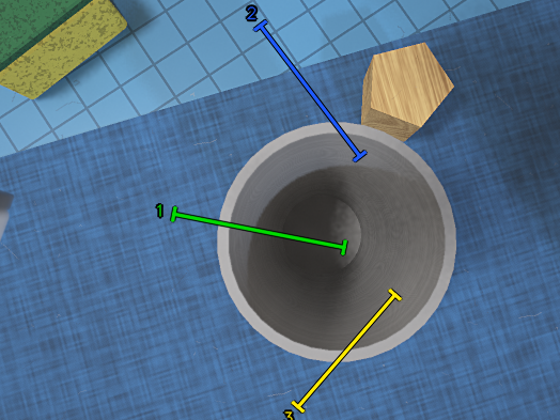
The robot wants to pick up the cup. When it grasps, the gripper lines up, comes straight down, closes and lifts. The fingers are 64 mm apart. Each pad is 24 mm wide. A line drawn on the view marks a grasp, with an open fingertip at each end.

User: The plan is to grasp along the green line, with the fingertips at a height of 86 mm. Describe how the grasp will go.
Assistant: It's held firmly, and lifts cleanly.
